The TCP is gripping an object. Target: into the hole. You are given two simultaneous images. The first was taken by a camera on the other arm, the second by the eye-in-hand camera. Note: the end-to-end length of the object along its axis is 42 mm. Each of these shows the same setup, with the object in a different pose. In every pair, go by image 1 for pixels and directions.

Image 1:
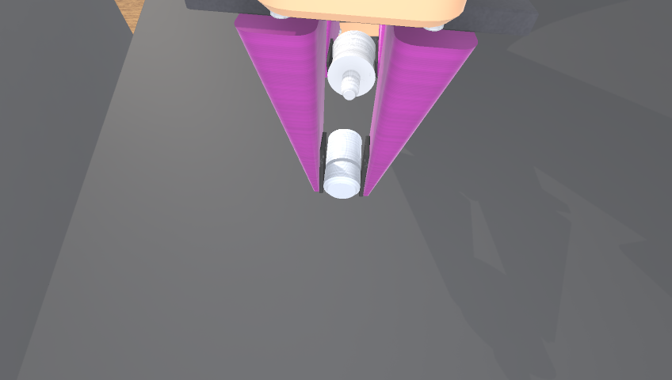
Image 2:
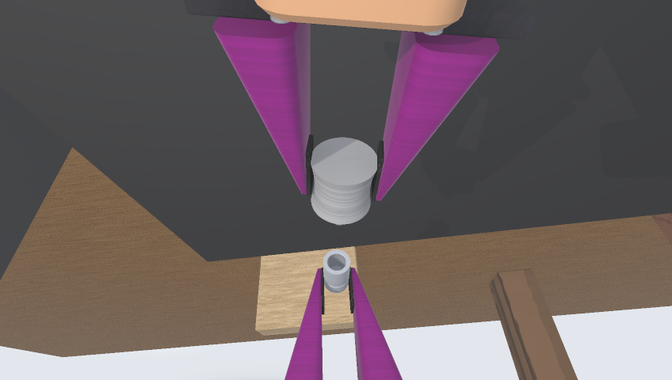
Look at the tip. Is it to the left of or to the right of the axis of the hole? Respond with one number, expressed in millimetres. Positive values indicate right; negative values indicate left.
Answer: 0.7

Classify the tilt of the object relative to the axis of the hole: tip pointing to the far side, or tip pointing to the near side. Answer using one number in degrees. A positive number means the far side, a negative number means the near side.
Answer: -1
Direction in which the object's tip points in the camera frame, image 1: [-0.09, 0.81, -0.58]

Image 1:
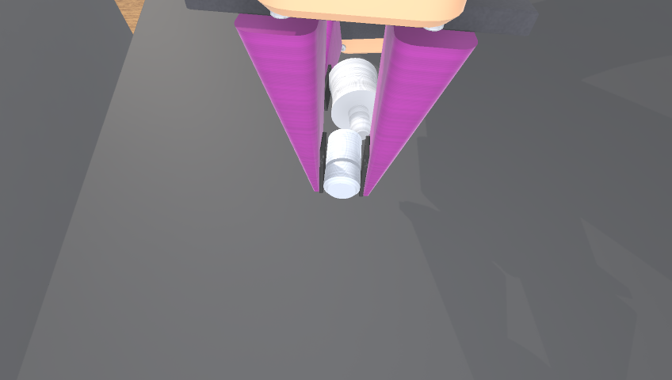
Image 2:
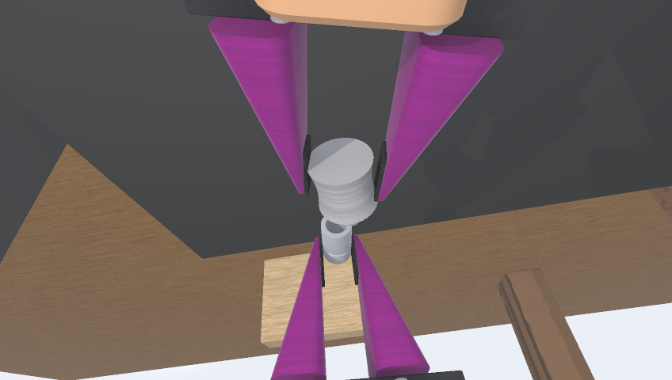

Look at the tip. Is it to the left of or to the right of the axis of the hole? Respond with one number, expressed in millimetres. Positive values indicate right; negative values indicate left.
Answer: 8.1

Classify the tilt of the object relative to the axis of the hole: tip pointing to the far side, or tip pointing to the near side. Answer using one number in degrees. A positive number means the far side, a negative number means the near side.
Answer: -1
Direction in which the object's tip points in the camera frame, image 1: [0.08, 0.82, -0.57]

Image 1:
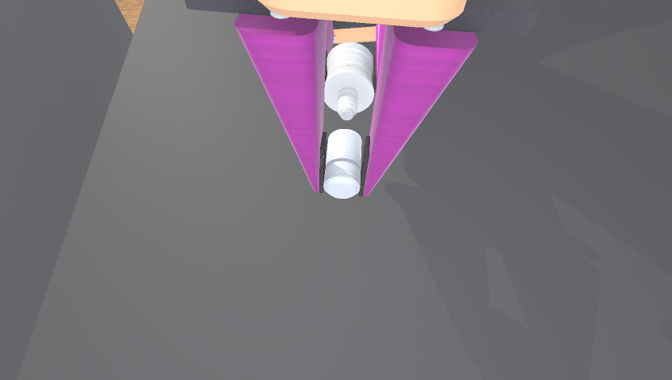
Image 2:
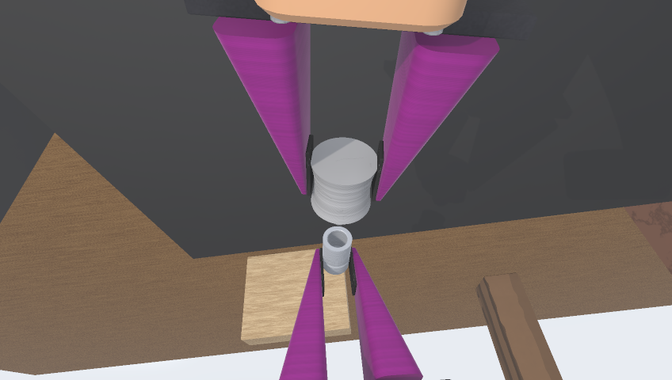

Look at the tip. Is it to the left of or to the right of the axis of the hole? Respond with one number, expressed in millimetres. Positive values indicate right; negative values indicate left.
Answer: 0.0

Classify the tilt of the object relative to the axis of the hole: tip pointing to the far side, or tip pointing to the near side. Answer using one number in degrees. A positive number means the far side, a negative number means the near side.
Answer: 0
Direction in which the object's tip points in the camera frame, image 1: [-0.07, 0.83, -0.56]

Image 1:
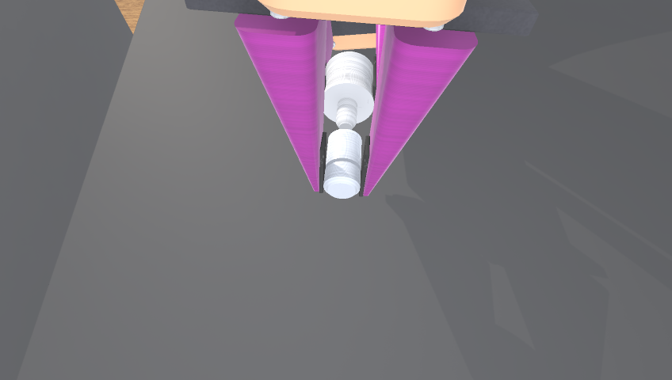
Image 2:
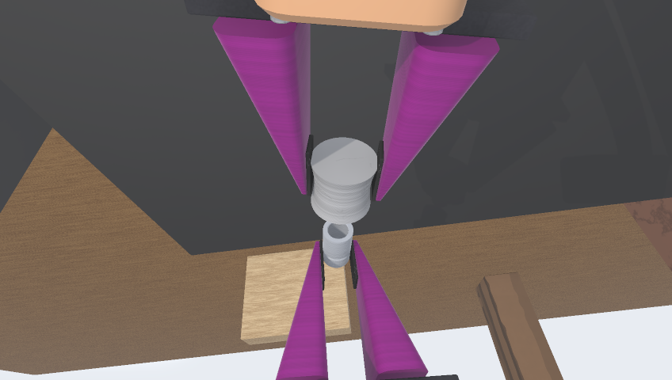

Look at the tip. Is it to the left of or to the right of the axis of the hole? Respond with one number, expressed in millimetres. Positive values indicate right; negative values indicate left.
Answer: -0.1

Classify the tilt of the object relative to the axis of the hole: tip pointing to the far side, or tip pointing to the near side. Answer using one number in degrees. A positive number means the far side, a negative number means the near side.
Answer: 0
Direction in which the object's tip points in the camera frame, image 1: [-0.07, 0.83, -0.56]

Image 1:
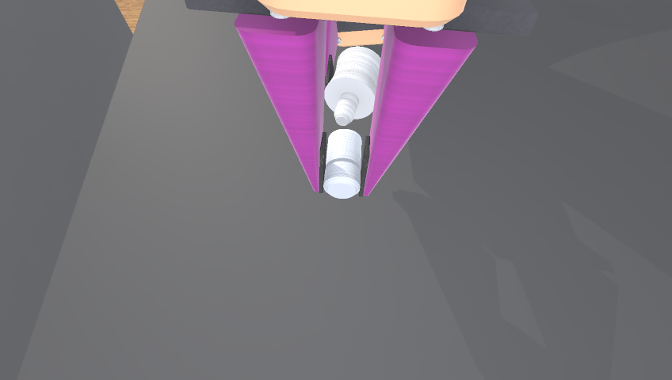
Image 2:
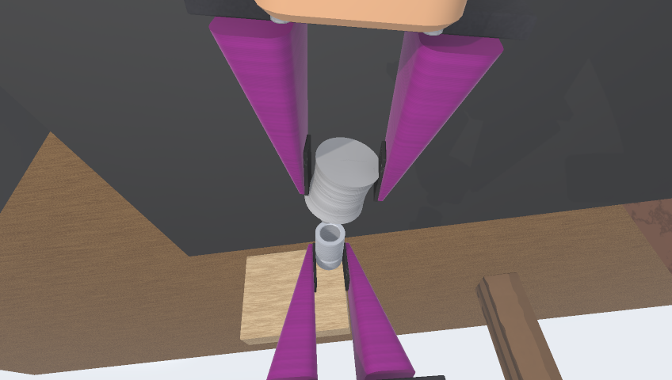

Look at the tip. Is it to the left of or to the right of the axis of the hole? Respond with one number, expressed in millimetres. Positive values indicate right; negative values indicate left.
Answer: -2.2

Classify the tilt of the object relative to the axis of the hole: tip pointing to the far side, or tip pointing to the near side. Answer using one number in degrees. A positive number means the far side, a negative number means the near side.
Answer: 2
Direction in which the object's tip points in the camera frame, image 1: [-0.26, 0.81, -0.52]

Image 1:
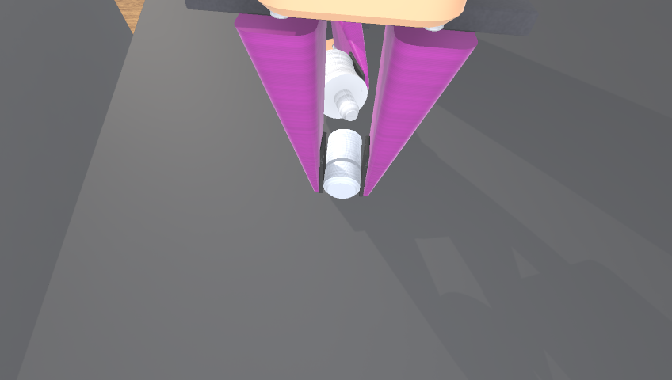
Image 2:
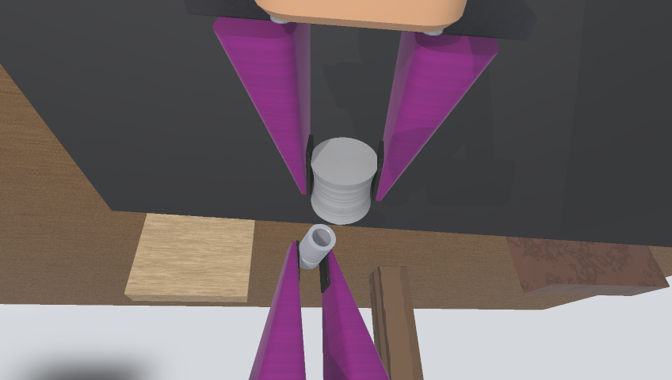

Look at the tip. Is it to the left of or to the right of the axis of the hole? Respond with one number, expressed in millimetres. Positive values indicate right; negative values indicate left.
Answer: 2.7

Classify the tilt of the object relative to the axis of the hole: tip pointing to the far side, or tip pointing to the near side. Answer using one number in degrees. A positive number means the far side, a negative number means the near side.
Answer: -6
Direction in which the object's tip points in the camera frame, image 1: [0.26, 0.75, -0.61]
